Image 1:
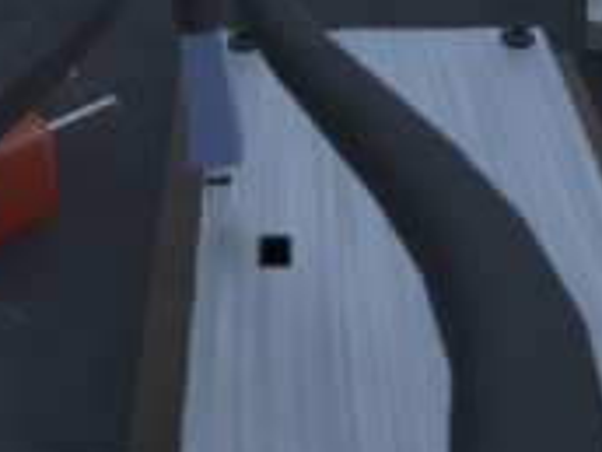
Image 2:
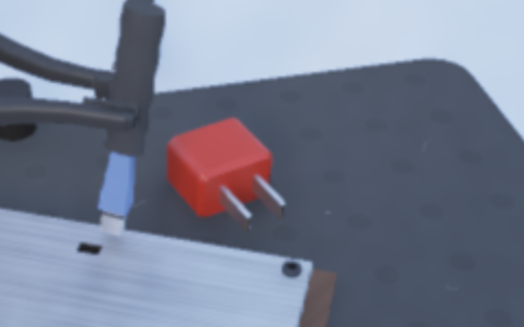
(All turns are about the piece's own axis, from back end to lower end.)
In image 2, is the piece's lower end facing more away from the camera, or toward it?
away
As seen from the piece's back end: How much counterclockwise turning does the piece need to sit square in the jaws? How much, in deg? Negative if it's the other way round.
0
